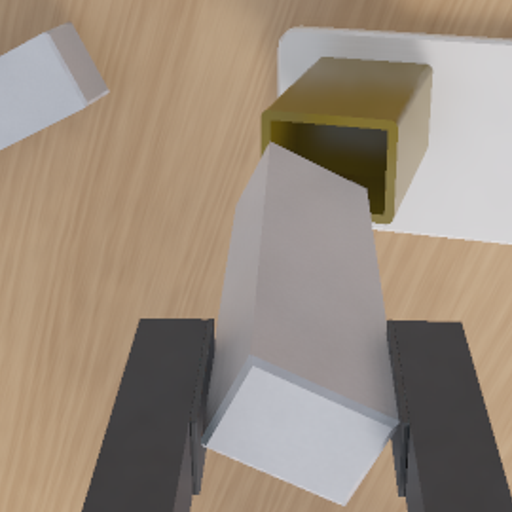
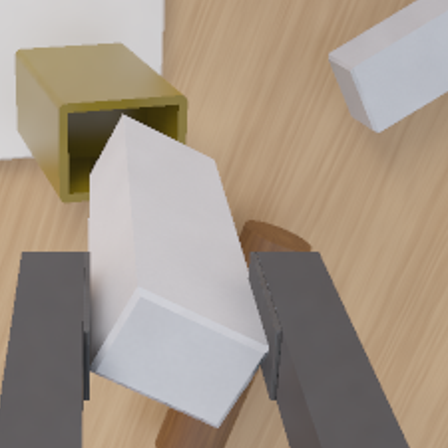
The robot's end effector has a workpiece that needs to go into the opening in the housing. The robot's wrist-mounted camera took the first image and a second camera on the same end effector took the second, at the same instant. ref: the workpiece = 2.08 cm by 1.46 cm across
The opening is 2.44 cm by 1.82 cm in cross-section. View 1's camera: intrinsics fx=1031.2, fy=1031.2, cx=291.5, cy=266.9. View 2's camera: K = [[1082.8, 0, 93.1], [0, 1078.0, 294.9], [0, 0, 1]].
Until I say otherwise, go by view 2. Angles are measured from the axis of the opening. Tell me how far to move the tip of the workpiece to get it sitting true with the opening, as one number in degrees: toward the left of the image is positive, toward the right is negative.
15°

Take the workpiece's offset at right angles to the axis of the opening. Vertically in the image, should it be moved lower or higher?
Lower

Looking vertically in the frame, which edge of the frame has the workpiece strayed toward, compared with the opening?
The top edge

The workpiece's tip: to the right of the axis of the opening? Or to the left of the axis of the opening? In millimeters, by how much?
Right, 1.8 mm

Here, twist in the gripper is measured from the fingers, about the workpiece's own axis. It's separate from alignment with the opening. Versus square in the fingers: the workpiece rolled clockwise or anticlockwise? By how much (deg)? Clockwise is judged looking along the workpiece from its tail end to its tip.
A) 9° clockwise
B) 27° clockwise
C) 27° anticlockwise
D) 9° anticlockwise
B

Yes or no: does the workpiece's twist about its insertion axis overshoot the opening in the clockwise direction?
Yes

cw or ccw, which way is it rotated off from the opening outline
cw
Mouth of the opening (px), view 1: [327, 167]
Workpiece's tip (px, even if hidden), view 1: [301, 195]
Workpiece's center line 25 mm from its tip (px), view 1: [300, 249]
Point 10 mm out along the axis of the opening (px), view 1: [315, 184]
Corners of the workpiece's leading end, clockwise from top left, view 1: [272, 145], [360, 189], [328, 243], [242, 201]
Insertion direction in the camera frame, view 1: [0.26, -0.41, 0.88]
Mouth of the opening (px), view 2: [123, 149]
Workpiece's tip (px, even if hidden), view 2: [151, 166]
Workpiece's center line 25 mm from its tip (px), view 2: [158, 211]
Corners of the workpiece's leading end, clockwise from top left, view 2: [124, 118], [208, 159], [177, 212], [95, 172]
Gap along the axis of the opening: 14.3 mm
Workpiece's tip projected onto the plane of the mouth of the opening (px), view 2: [131, 144]
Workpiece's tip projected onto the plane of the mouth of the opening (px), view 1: [318, 171]
